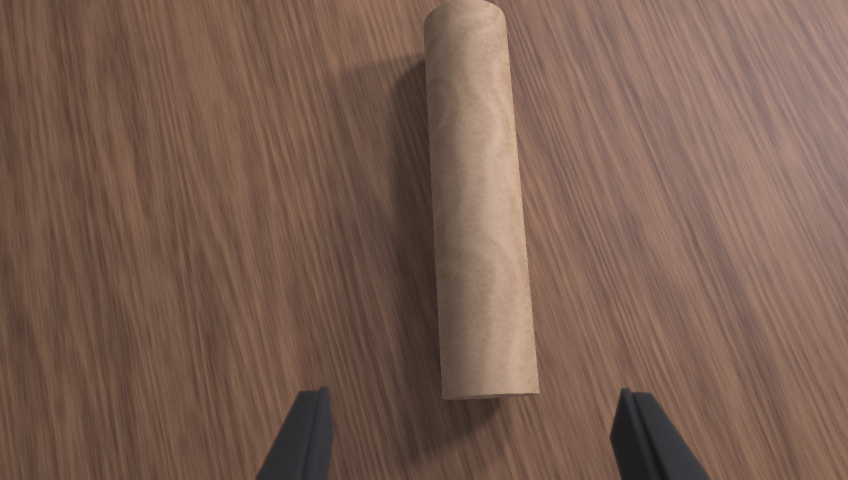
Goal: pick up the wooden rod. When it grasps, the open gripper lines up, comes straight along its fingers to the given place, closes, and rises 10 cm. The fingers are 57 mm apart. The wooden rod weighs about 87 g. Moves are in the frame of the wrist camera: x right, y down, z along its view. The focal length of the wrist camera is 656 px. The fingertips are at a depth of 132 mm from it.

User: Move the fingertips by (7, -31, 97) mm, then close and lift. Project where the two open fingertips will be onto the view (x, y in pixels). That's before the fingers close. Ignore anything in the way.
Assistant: (390, 250) and (553, 251)

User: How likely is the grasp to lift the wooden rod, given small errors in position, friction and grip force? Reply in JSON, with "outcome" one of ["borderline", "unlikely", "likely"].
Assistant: {"outcome": "unlikely"}
